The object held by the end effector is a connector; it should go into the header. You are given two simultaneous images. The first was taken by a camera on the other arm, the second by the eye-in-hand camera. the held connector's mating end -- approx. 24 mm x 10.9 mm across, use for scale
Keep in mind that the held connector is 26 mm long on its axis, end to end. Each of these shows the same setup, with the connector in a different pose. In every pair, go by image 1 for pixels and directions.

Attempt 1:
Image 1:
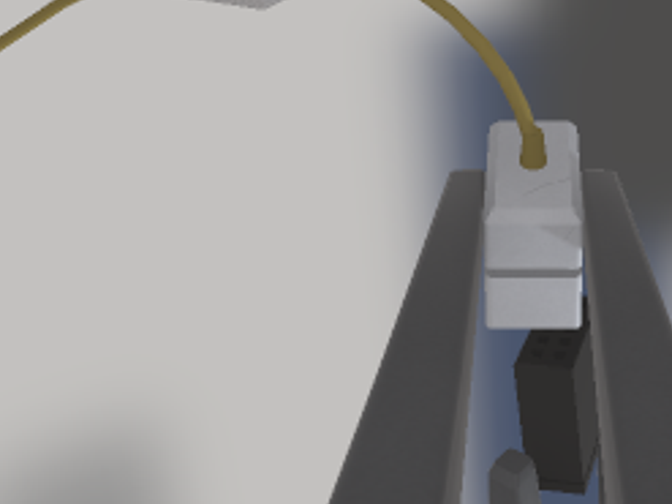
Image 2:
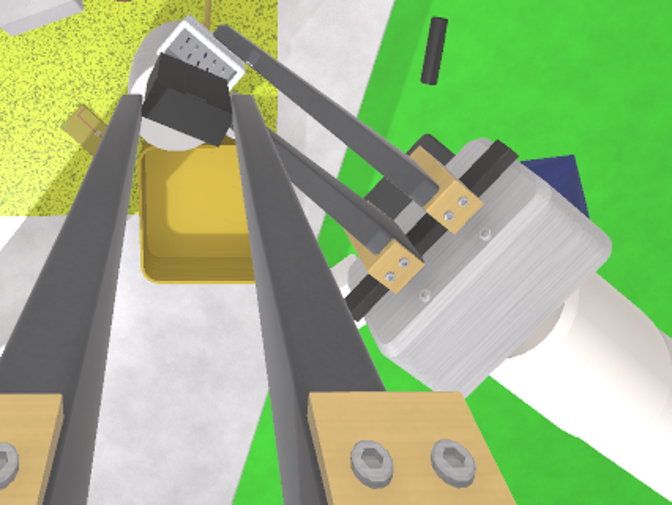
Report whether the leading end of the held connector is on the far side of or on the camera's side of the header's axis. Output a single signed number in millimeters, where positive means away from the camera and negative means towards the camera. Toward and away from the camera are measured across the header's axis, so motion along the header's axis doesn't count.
1
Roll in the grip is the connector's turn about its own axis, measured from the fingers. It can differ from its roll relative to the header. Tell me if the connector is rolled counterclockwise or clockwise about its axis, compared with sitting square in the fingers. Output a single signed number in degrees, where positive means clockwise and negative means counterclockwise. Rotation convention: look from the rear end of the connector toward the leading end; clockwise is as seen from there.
24
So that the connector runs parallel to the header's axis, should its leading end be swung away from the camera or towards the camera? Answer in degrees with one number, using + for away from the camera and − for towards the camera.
-11
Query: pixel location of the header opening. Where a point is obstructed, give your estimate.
[533, 271]
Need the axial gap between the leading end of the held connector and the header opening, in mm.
14 mm

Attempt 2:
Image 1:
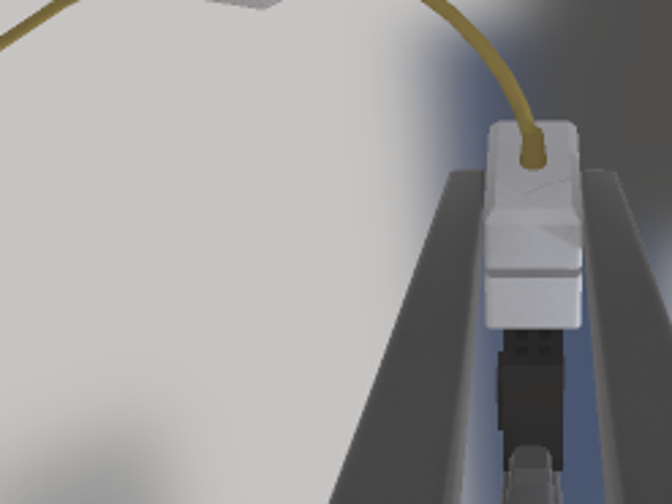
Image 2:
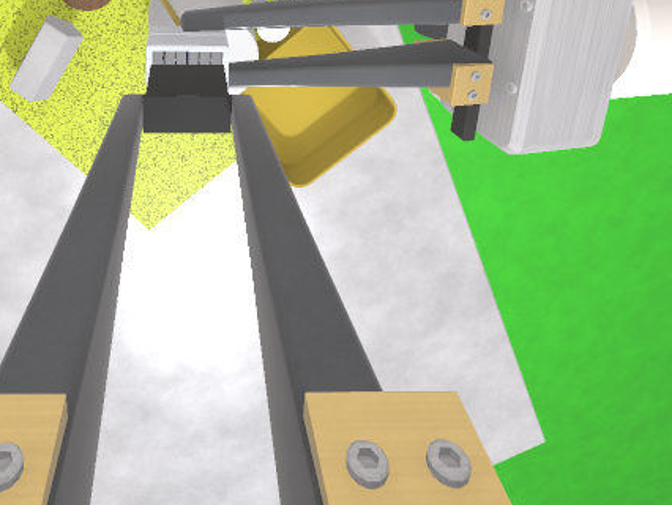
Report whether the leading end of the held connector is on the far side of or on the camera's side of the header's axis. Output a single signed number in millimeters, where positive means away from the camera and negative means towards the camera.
0
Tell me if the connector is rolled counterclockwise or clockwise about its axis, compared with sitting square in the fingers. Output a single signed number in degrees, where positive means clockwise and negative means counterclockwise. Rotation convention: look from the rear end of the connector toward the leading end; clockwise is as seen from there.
0
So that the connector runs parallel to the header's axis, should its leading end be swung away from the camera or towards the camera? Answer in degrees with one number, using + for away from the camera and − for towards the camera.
0
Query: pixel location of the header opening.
[533, 271]
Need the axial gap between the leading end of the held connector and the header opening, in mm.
11 mm

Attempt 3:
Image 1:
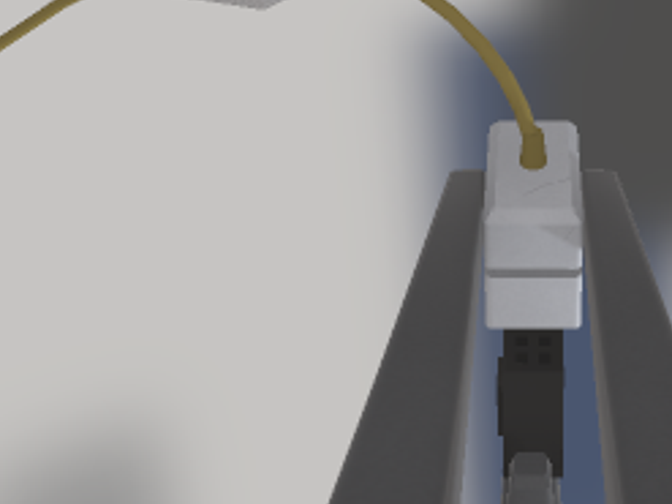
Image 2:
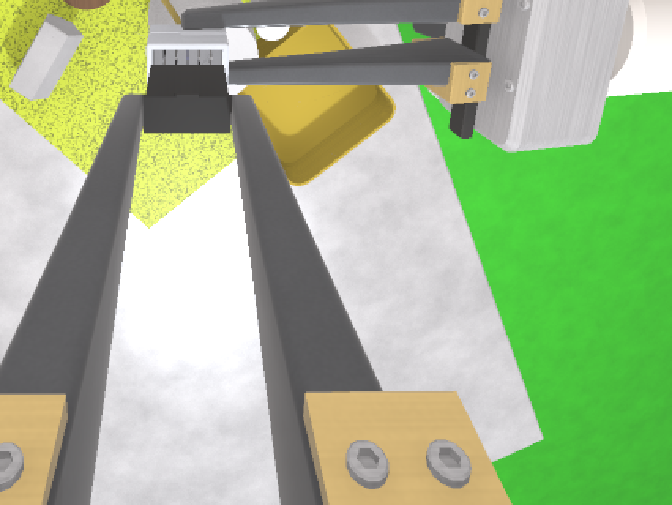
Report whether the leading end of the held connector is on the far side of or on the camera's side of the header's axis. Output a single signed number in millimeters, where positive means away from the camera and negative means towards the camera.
0
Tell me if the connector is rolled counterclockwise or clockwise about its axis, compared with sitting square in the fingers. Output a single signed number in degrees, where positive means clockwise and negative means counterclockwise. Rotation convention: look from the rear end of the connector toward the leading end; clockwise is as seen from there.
0
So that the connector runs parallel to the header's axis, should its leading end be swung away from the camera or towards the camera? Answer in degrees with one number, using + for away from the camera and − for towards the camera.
0
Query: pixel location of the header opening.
[533, 271]
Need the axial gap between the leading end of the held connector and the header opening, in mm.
13 mm

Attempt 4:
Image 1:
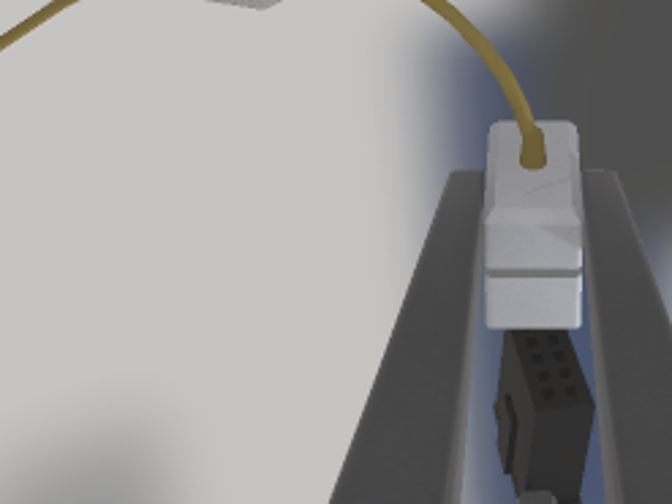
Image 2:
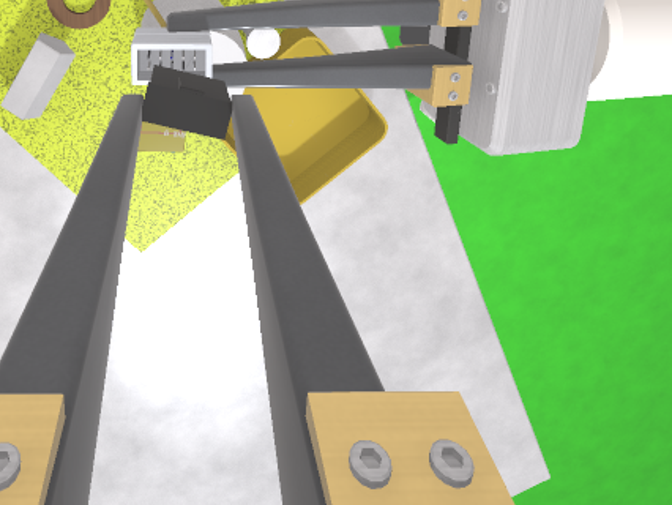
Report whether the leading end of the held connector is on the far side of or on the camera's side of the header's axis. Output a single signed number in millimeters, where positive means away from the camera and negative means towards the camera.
-5
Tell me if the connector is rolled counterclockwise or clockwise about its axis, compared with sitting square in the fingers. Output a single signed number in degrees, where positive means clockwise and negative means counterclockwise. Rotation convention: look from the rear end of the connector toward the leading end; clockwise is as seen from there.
14
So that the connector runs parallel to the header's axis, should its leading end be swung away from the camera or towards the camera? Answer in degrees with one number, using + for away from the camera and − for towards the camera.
-1
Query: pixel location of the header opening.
[533, 271]
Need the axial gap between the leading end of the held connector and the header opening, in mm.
16 mm

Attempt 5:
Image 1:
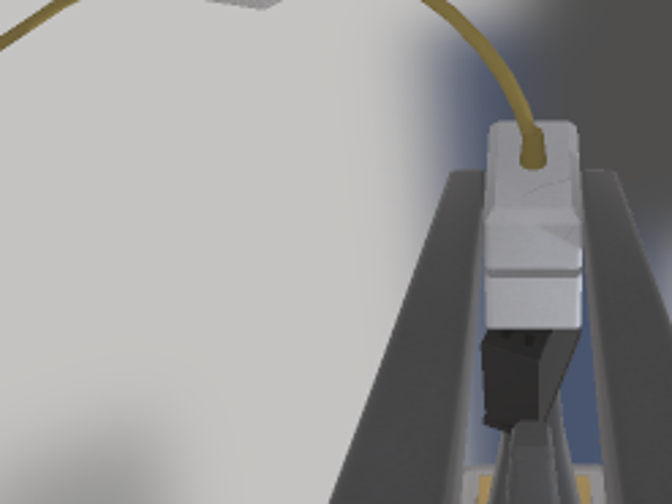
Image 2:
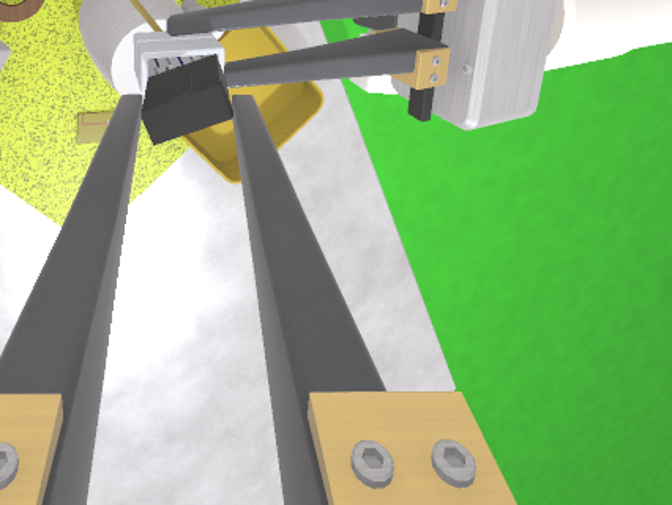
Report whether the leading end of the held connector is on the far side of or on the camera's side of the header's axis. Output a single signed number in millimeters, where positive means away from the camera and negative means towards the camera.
0
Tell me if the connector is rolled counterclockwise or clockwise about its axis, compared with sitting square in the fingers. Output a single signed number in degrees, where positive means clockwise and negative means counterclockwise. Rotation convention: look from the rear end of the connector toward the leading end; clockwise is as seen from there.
-21
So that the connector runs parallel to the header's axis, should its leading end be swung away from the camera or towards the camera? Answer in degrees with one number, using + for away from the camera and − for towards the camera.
12
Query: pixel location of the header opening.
[533, 271]
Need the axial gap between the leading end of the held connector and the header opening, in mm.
6 mm
